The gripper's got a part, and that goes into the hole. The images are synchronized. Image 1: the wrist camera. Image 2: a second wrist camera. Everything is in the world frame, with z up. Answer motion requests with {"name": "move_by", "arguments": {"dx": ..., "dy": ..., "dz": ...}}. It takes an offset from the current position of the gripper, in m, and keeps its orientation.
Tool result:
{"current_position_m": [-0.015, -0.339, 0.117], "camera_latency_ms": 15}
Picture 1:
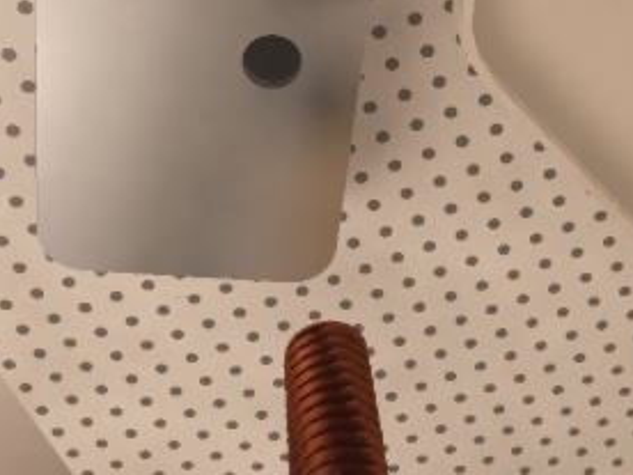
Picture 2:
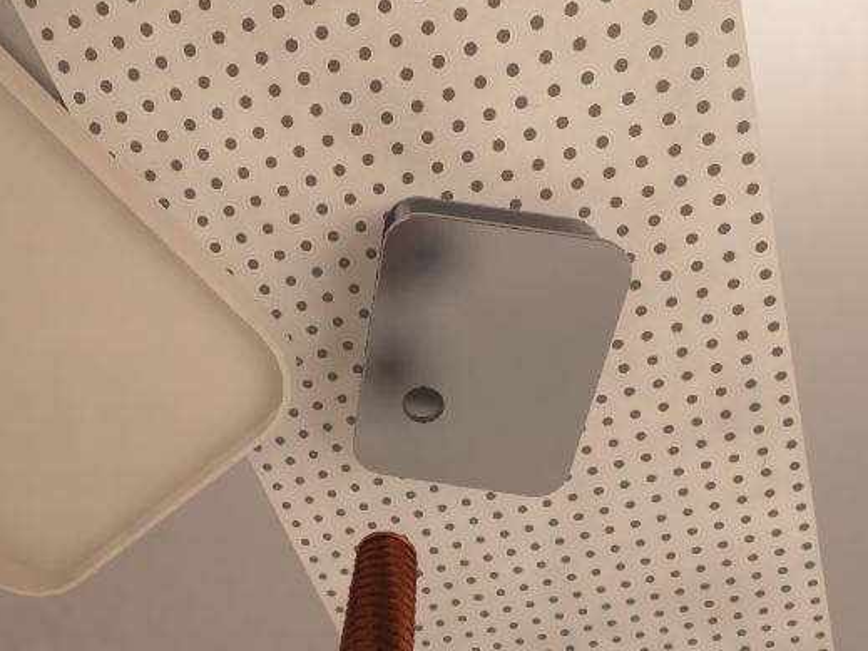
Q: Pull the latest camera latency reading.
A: 15 ms
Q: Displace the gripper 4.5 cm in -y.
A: {"name": "move_by", "arguments": {"dx": 0.000, "dy": -0.045, "dz": 0.000}}
